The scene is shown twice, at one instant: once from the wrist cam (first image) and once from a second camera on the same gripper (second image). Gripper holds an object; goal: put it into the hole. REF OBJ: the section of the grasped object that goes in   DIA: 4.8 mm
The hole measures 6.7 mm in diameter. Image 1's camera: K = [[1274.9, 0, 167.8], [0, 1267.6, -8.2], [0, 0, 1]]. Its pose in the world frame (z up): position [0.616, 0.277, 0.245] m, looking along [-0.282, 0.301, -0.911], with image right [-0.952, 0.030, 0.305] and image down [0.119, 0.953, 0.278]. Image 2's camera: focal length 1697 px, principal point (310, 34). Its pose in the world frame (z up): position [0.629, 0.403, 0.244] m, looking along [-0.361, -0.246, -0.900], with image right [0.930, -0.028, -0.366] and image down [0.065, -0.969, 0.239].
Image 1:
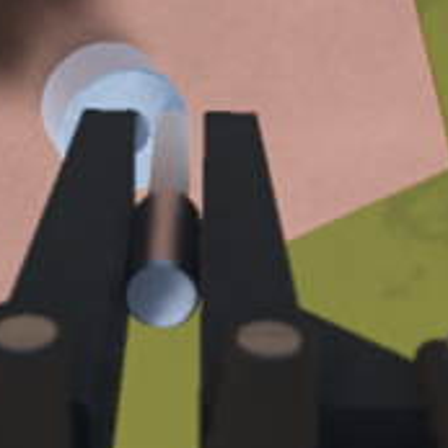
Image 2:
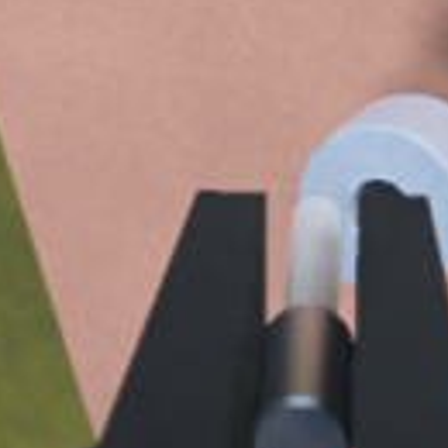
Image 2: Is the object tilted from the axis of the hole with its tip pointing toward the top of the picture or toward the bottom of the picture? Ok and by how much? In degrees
1° up
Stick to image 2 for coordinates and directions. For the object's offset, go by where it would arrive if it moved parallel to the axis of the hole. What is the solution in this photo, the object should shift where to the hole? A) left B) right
B
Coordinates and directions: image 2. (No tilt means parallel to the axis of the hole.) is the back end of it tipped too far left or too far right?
right
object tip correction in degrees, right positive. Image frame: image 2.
20
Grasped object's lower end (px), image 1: (173, 127)
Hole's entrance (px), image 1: (126, 132)
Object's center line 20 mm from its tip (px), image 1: (168, 191)
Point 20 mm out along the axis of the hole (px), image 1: (173, 197)
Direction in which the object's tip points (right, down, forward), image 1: [0.03, -0.27, 0.96]
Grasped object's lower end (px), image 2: (317, 219)
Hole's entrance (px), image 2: (380, 212)
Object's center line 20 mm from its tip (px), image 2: (310, 306)
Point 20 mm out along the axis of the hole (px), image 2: (305, 288)
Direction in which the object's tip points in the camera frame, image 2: [0.03, -0.27, 0.96]
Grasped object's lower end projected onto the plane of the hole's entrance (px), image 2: (324, 212)
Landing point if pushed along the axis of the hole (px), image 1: (169, 121)
